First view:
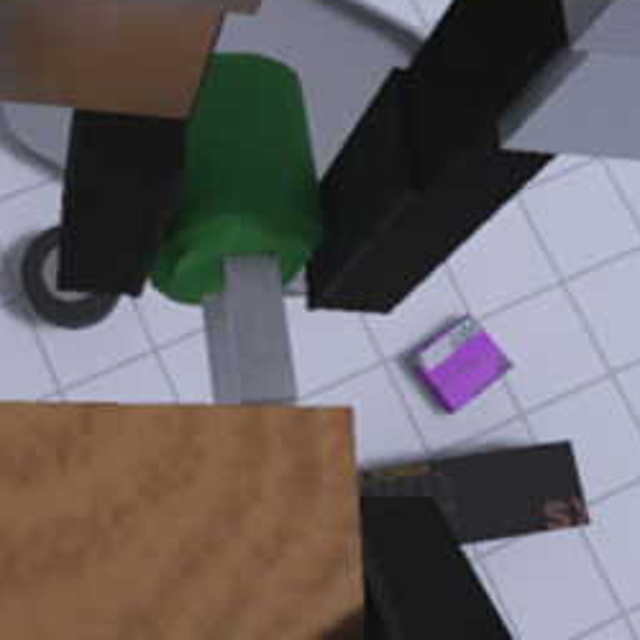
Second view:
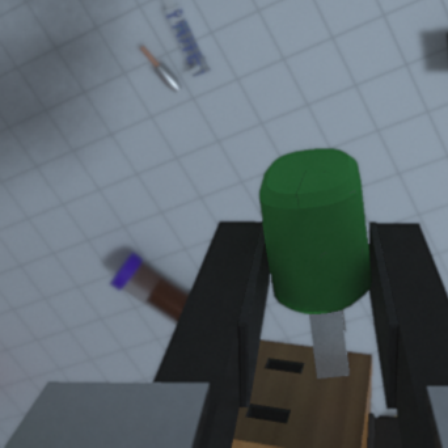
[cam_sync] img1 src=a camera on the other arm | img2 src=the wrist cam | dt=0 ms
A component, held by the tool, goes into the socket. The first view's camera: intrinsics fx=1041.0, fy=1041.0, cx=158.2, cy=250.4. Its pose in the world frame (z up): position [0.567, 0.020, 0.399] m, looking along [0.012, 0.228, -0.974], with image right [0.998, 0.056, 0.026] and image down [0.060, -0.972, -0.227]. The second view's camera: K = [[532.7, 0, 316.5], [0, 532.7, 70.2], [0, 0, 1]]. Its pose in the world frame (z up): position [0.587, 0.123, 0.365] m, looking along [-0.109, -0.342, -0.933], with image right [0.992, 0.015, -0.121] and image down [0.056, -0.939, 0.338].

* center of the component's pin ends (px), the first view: (255, 417)
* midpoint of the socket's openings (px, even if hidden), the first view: (164, 434)
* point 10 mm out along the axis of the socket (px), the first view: (165, 343)
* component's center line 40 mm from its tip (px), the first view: (213, 108)
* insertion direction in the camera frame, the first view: [-0.02, 0.92, -0.39]
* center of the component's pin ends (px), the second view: (332, 352)
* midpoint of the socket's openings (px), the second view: (276, 388)
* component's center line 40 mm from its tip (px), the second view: (309, 173)
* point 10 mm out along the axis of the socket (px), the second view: (276, 343)
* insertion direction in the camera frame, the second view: [-0.01, 0.98, 0.18]
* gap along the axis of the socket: 4 mm
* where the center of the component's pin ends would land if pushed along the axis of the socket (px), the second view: (332, 368)
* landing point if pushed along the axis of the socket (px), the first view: (256, 450)
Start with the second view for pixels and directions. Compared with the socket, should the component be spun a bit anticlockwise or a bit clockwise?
clockwise
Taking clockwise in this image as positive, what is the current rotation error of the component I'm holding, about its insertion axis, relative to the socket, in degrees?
-10°
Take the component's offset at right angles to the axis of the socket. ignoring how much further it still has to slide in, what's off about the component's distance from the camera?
it's too far
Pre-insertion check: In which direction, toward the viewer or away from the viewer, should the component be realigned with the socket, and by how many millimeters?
Toward the viewer, 5 mm
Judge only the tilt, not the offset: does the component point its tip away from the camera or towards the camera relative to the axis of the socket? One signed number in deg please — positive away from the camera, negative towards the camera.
0
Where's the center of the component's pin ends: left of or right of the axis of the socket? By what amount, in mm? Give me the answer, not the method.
right, 11 mm
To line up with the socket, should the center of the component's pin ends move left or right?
left
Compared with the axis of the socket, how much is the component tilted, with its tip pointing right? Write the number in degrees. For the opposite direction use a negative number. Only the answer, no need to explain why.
7
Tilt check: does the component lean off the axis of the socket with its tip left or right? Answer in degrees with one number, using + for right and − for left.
7
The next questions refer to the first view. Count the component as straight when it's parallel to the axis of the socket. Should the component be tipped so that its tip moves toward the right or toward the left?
Its tip should move toward the left.
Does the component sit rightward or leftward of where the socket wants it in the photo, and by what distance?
Rightward, 10 mm
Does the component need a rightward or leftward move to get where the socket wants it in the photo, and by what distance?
Leftward, 10 mm
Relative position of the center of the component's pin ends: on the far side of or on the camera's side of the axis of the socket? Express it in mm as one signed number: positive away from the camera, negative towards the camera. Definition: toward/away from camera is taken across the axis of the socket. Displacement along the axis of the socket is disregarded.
8
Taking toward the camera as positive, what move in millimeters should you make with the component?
8 mm
